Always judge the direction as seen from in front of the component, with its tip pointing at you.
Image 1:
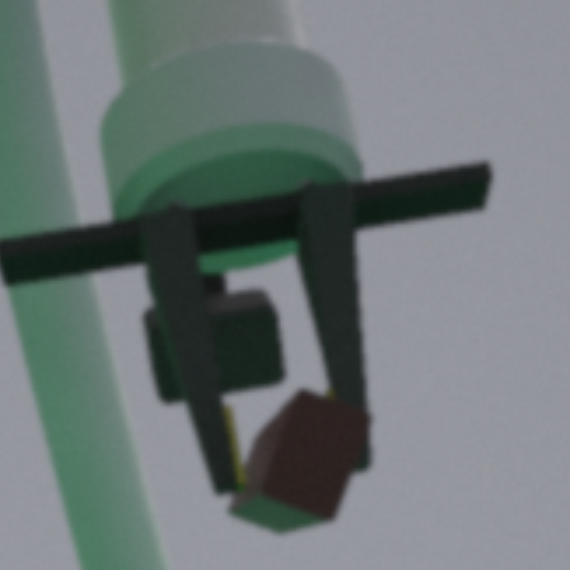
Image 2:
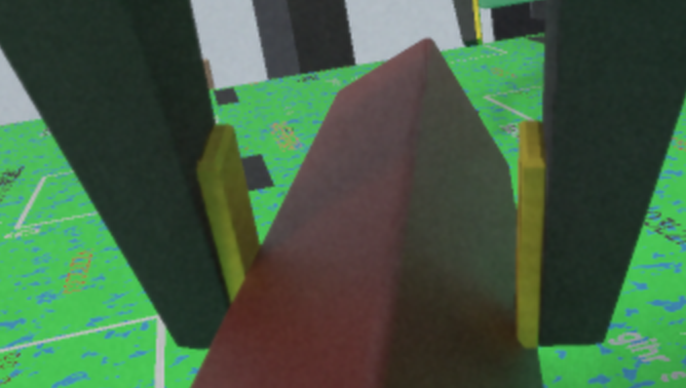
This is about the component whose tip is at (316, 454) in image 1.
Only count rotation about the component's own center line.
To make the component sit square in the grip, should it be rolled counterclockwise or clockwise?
Counterclockwise
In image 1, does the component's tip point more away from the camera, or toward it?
Toward
